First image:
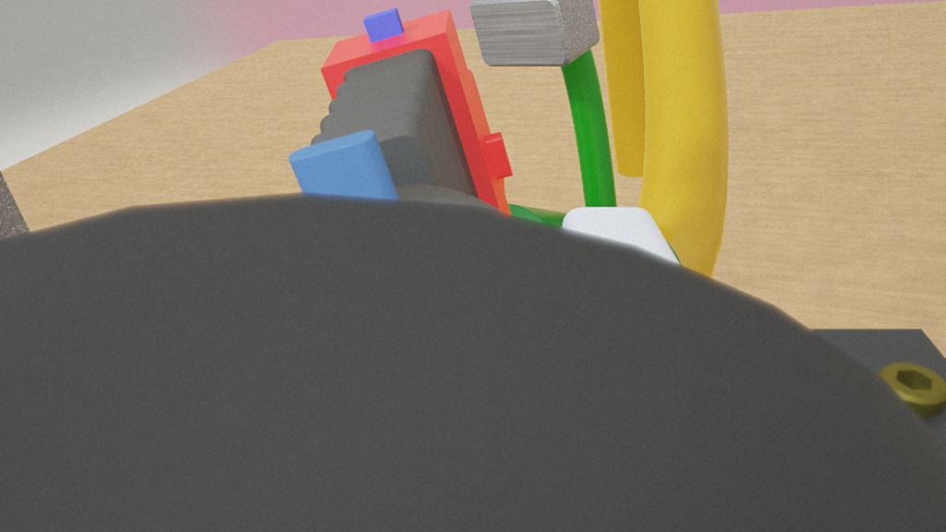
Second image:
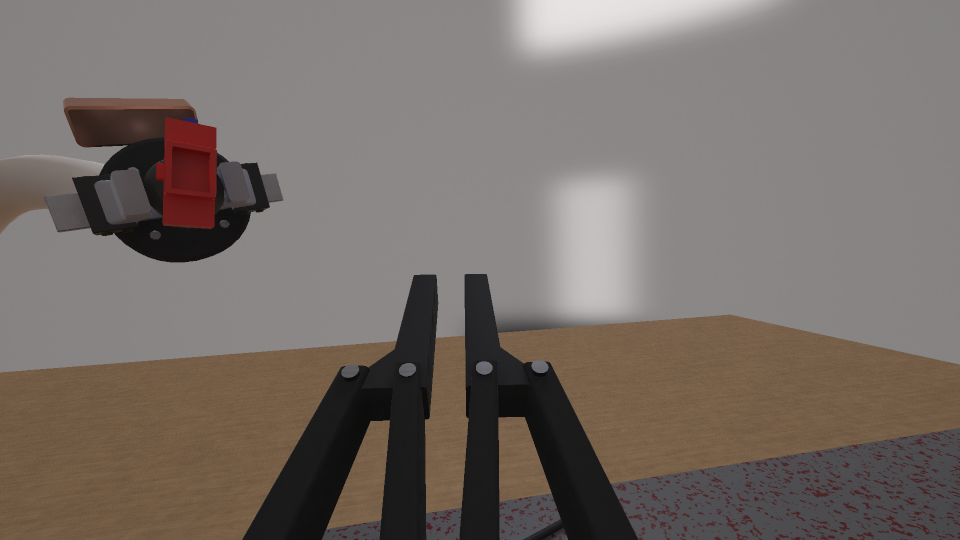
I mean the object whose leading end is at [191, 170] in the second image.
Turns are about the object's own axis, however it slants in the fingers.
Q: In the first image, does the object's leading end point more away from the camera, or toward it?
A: away
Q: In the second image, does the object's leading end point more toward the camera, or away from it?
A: toward
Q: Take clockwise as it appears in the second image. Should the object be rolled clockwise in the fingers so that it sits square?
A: no
